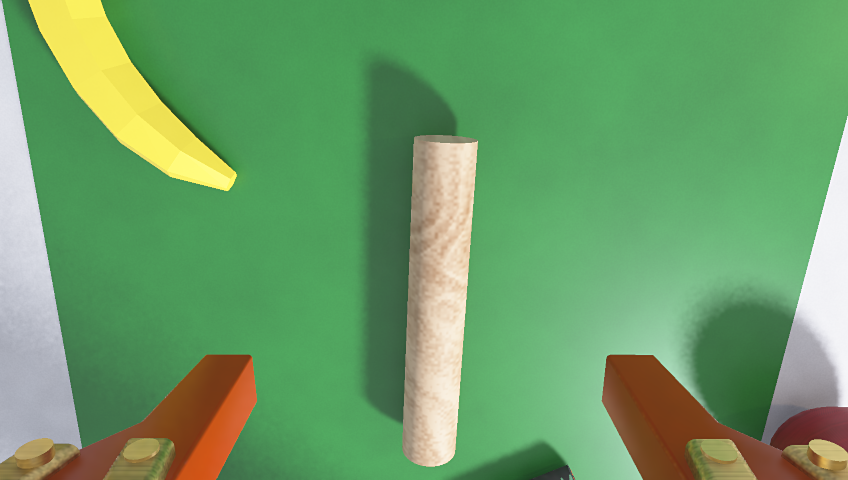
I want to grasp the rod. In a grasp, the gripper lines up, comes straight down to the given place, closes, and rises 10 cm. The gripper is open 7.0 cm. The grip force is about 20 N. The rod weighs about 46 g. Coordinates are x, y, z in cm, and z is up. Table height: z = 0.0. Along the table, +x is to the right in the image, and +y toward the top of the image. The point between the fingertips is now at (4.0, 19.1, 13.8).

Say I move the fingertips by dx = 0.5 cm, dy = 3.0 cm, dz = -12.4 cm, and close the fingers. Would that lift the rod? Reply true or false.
true

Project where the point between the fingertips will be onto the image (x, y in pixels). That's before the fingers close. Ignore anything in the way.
(441, 144)

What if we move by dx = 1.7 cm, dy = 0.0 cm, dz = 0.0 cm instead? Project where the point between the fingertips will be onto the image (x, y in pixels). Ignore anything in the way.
(515, 379)

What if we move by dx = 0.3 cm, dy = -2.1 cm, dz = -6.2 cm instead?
(437, 332)

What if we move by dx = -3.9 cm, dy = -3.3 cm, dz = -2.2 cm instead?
(277, 445)

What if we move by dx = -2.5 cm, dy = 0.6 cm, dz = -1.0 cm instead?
(311, 328)
